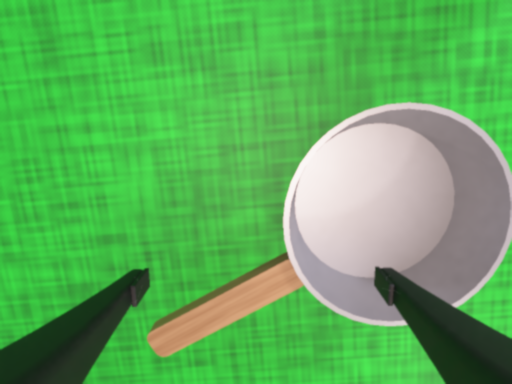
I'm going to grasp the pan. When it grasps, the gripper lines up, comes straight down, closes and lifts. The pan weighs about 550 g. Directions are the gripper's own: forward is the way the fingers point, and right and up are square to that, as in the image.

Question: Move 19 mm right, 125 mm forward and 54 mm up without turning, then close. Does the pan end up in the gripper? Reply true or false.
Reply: false
